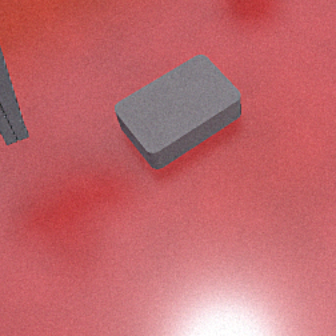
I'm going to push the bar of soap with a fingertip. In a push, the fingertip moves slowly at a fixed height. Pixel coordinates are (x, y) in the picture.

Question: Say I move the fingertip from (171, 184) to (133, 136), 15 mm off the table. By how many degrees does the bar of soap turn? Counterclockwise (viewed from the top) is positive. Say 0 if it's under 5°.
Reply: -34
